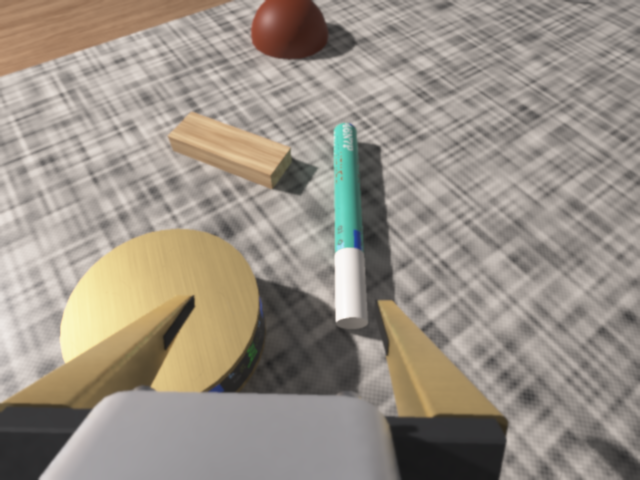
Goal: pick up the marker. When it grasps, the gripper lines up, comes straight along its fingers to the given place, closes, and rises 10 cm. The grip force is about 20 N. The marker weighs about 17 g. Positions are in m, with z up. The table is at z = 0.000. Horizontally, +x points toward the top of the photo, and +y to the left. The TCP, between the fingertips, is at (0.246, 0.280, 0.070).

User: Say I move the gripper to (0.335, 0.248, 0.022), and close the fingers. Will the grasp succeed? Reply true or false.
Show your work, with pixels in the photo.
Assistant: Open fingertips: (296, 193) and (408, 196)
Their height above the table: 0.022 m
Way in: clear.
Between the pads: nothing. They close 0.006 m to the side of it.
Answer: false

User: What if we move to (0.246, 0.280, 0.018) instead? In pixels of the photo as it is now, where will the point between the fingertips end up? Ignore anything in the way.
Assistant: (290, 349)

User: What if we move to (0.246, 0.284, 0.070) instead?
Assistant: (275, 302)
